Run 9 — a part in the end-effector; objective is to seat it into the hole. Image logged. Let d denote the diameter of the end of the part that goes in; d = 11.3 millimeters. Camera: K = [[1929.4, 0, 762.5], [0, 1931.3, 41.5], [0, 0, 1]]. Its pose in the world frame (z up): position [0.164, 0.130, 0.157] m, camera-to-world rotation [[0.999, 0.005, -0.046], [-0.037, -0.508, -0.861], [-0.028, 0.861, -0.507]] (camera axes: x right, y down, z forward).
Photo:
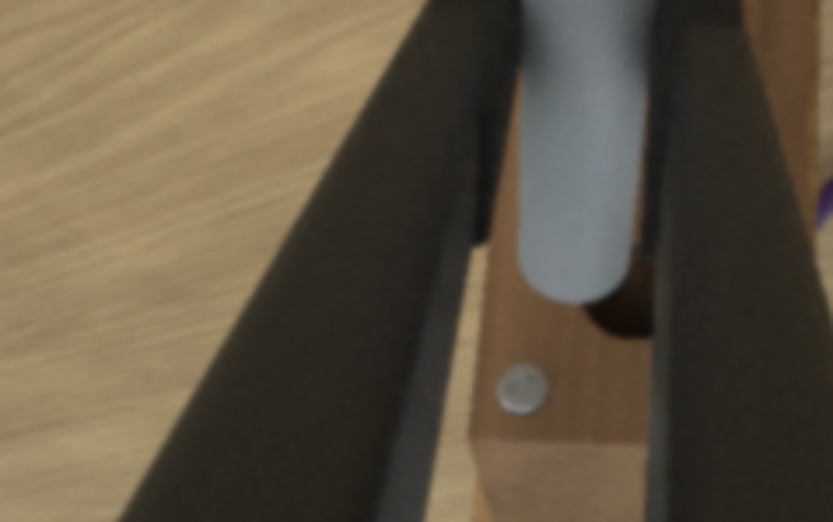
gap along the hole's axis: 15.3 mm
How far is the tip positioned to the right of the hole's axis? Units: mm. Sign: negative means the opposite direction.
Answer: -5.9
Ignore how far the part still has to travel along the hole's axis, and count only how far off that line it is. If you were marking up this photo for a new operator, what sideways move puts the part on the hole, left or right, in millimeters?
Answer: Right, 5.9 mm
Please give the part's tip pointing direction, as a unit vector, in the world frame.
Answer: [-0.14, -0.98, 0.12]
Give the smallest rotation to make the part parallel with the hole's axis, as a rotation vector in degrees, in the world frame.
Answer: [7, 0, 4]
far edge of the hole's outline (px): (629, 240)
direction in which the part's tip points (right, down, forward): [-0.11, 0.60, 0.79]
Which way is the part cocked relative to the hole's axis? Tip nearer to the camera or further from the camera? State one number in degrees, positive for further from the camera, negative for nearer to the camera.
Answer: -6.1
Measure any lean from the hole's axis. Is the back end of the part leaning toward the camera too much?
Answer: No
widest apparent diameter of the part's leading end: 111 px
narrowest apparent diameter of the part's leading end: 95 px
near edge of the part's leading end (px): (579, 302)
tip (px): (574, 253)
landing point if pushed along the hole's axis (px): (581, 311)
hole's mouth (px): (634, 289)
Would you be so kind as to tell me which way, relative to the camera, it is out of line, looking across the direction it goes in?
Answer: Toward the camera
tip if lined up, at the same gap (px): (630, 229)
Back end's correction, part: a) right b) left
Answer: b
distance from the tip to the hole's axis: 6.3 mm
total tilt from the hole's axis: 8.1 deg
